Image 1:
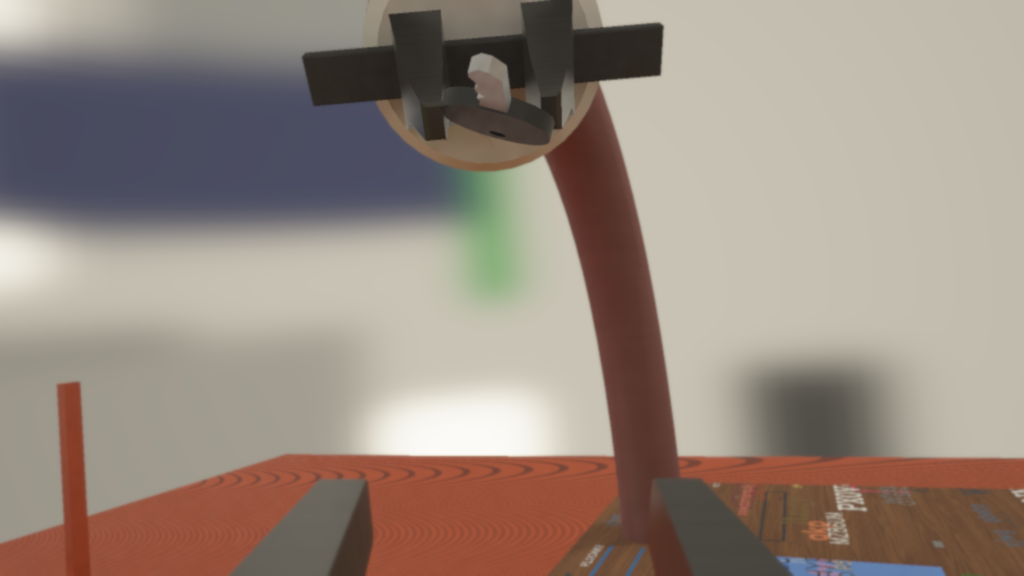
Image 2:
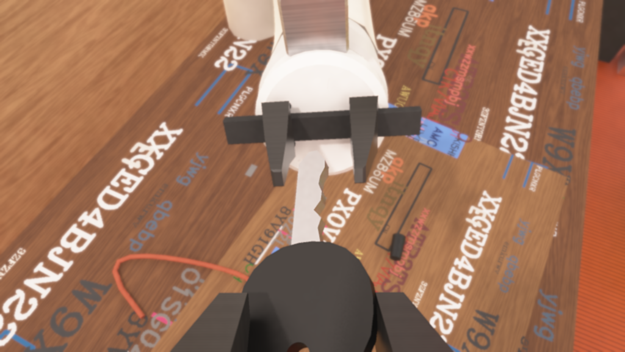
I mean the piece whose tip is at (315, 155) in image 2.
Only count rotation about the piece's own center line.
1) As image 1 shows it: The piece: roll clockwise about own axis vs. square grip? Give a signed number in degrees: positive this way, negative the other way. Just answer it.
20
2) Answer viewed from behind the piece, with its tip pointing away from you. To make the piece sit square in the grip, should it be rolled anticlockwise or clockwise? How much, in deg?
clockwise, 20°
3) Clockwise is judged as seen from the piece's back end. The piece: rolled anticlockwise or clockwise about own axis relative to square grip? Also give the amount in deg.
anticlockwise, 20°
